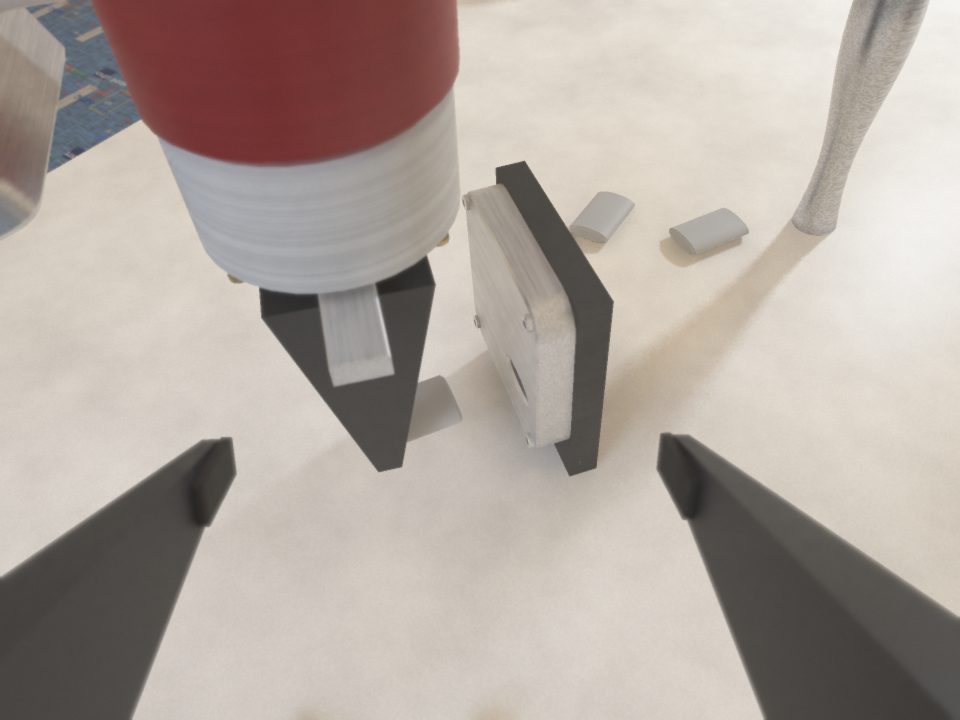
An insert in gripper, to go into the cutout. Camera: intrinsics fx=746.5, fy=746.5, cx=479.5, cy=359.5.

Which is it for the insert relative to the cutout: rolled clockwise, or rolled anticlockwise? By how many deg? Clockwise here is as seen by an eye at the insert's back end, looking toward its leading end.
1° clockwise
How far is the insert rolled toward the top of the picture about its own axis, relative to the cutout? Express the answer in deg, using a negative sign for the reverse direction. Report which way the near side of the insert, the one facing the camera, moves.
-1
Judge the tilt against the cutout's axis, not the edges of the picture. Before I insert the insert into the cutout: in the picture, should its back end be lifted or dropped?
Lifted
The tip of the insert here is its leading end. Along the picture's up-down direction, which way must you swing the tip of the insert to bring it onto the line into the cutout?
Downward
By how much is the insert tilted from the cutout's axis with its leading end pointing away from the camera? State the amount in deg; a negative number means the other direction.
1
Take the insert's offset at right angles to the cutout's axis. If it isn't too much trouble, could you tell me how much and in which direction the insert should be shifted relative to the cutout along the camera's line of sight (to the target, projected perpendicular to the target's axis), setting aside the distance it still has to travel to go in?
6.8 mm away from the camera
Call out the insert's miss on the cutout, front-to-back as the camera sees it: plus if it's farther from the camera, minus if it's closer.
-6.8 mm
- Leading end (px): (452, 397)
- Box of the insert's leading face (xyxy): [443, 376, 462, 418]
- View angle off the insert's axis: 83°
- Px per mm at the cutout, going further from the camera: 0.6
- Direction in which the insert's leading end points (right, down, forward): [0.93, -0.33, 0.18]
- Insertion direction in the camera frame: [0.95, -0.27, 0.15]
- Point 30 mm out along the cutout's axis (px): (433, 404)
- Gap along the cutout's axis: 23.7 mm
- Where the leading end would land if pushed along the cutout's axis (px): (520, 377)
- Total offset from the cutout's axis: 6.8 mm
